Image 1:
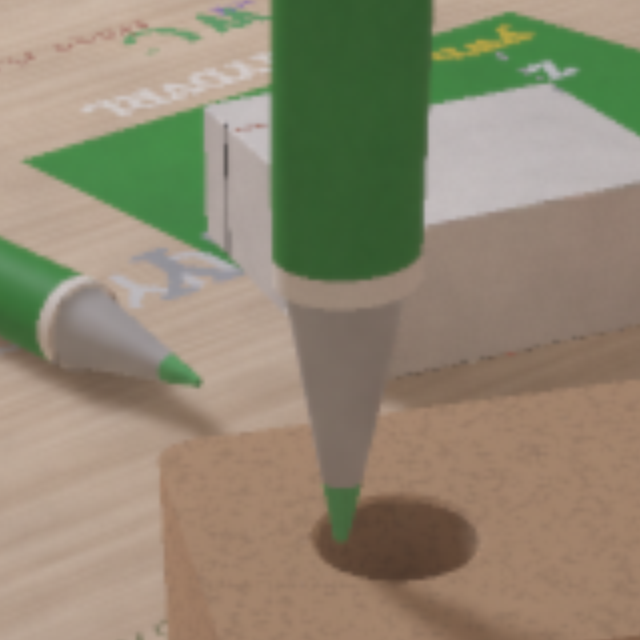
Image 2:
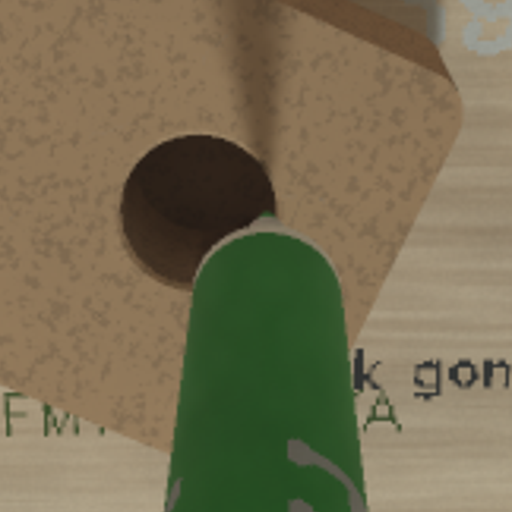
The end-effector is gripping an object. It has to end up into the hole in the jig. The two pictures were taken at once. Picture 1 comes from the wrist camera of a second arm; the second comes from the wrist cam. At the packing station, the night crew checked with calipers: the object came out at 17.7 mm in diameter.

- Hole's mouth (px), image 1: (397, 536)
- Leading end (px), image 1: (341, 539)
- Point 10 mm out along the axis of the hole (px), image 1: (400, 468)
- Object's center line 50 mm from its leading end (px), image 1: (348, 150)
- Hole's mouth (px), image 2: (198, 212)
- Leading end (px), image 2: (267, 218)
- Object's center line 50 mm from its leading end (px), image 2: (266, 337)
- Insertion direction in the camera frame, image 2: [0.01, -0.37, 0.93]
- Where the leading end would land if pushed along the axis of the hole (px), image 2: (267, 212)
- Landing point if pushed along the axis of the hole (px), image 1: (340, 559)
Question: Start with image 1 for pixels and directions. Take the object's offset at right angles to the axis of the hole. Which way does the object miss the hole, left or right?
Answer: left
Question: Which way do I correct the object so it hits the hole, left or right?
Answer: right
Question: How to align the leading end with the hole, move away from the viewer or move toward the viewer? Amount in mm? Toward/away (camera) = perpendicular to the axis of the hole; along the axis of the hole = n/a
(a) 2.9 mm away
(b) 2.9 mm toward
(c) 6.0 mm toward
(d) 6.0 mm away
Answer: d
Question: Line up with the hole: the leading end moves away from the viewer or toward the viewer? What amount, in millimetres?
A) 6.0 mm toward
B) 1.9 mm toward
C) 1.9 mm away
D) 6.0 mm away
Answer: D
